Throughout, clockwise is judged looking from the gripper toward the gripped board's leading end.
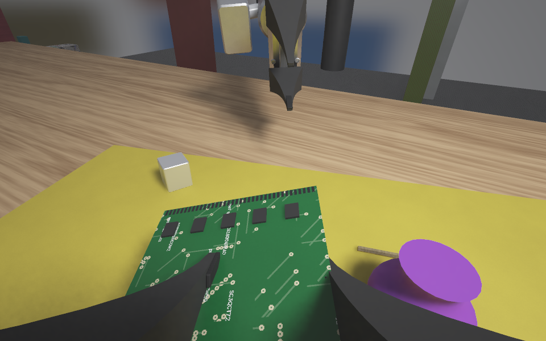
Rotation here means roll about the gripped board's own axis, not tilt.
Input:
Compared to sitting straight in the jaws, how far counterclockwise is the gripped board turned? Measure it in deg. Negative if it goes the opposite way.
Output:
15

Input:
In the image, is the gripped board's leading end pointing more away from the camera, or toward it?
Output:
away
